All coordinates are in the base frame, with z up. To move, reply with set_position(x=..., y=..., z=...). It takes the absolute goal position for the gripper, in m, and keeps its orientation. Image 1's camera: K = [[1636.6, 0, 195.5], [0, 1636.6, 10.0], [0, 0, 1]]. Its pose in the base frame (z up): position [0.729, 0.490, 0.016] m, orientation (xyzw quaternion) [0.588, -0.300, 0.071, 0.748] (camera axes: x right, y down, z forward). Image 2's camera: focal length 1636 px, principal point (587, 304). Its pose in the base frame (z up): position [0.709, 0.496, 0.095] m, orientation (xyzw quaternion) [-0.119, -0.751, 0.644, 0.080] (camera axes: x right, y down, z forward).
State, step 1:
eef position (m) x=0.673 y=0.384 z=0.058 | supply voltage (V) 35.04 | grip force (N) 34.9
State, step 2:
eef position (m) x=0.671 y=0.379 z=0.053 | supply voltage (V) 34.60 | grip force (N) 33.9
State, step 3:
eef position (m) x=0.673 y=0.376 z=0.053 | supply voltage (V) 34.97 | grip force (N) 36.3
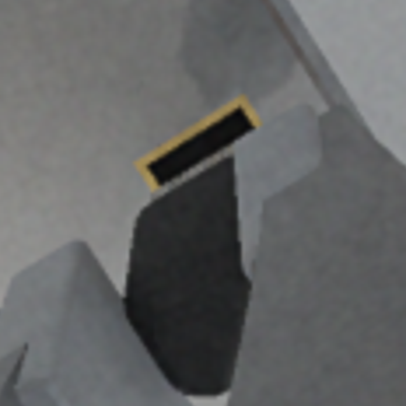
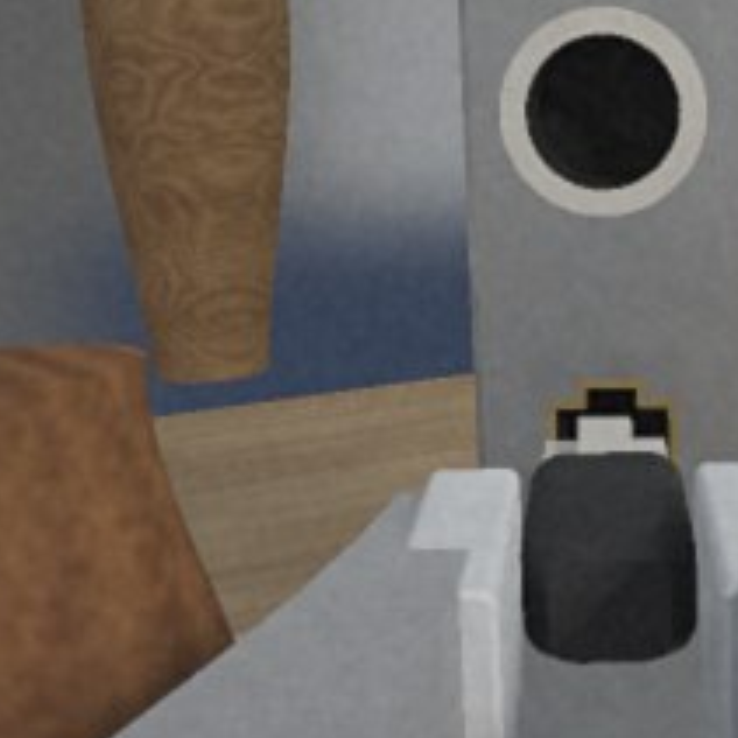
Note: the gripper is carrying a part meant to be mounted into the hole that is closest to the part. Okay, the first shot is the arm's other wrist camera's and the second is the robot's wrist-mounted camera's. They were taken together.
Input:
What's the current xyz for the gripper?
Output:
x=0.673 y=0.376 z=0.053
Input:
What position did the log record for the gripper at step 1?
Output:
x=0.673 y=0.384 z=0.058
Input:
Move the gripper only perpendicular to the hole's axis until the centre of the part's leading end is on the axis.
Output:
set_position(x=0.673, y=0.376, z=0.053)
